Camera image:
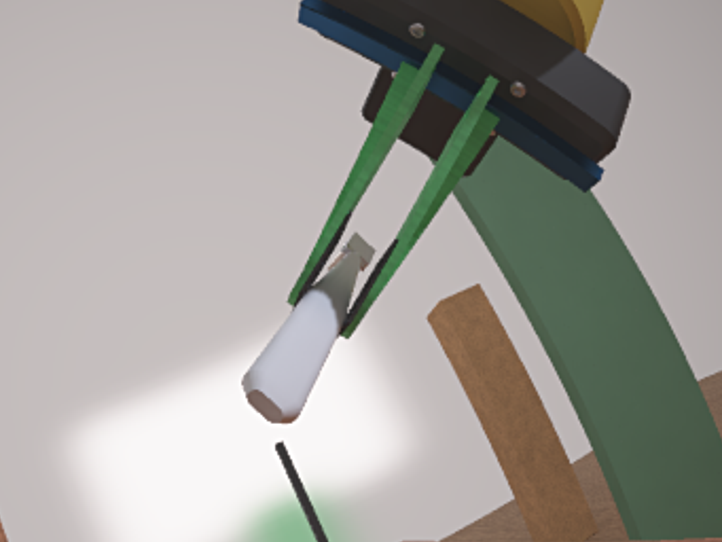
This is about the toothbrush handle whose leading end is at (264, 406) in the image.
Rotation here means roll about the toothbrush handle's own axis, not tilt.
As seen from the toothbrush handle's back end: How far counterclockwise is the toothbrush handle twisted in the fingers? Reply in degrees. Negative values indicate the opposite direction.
13
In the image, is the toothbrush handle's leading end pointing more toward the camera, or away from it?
toward
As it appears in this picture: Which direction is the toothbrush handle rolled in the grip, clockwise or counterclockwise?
clockwise
